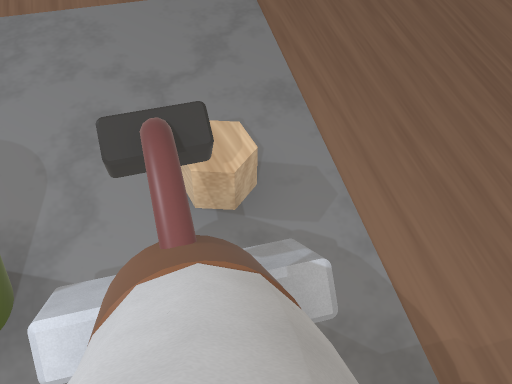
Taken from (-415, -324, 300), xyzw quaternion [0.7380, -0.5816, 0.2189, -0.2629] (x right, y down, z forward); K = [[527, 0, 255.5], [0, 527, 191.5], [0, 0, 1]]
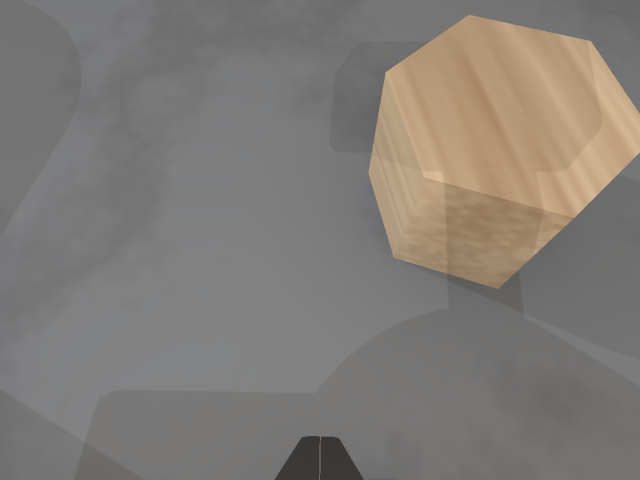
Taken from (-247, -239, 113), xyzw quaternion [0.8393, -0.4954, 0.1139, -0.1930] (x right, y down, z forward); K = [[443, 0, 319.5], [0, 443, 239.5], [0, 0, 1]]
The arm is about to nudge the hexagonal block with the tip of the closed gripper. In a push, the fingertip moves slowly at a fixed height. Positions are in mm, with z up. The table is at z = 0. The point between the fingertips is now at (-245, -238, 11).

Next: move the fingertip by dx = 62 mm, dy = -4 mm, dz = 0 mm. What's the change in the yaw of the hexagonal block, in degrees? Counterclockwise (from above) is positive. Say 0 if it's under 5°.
0

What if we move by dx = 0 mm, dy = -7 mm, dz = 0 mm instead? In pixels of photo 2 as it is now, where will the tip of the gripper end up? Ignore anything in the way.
(348, 460)

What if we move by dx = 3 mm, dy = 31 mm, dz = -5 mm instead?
(213, 364)

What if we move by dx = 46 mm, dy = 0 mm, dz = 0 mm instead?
(409, 266)

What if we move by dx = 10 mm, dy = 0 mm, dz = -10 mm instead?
(341, 402)
